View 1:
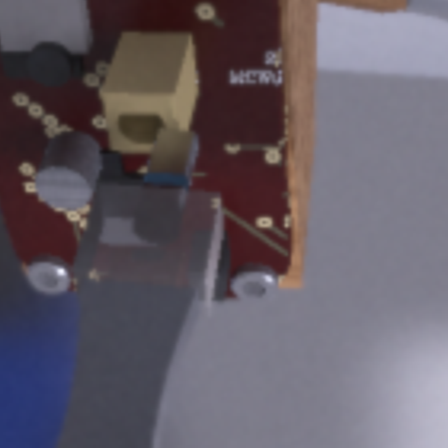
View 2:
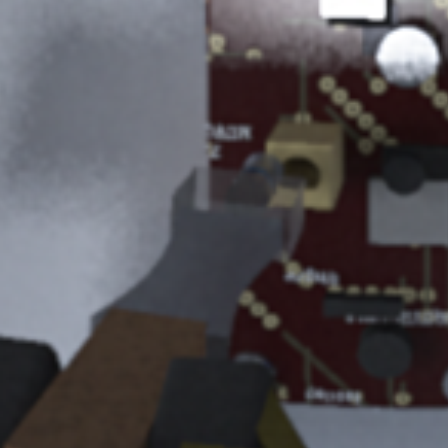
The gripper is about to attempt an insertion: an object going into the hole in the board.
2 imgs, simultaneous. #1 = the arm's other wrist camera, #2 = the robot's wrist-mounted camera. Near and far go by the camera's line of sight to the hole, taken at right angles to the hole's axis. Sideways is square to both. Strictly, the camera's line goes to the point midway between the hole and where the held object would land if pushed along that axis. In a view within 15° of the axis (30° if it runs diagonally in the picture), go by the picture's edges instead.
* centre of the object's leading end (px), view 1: [177, 138]
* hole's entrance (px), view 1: [141, 125]
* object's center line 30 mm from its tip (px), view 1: [128, 353]
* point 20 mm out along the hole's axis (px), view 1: [104, 256]
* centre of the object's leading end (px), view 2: [264, 170]
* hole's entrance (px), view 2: [299, 176]
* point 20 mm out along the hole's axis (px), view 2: [274, 227]
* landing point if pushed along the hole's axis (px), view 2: [266, 168]
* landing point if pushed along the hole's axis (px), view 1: [179, 132]
